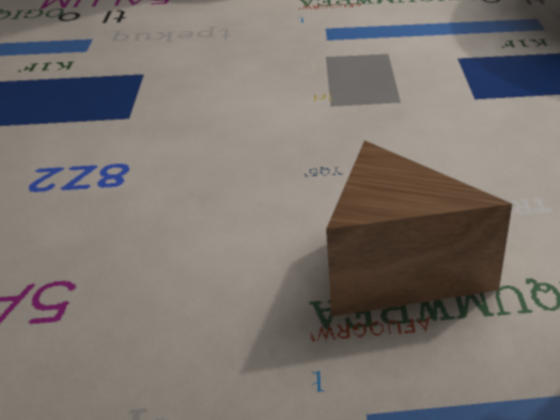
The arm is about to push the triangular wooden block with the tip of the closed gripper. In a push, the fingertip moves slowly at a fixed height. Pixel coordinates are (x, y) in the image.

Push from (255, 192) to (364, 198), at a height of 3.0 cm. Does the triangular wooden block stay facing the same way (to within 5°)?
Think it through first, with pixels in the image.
In the image, it goes mostly right.
The center of mass is at (399, 233). Projected to the push's height, it's at (400, 199).
The push's line passes through the center of mass.
Pushing right, through the center of mass, slides it with almost no turn.
Answer: Yes
